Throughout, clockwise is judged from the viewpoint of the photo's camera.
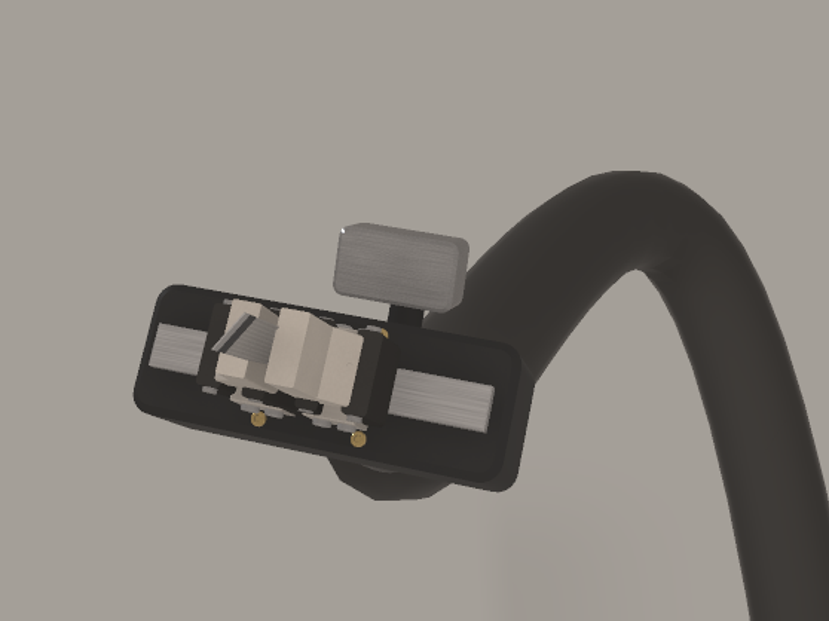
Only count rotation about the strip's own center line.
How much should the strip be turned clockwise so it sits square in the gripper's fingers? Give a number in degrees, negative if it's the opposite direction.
-31
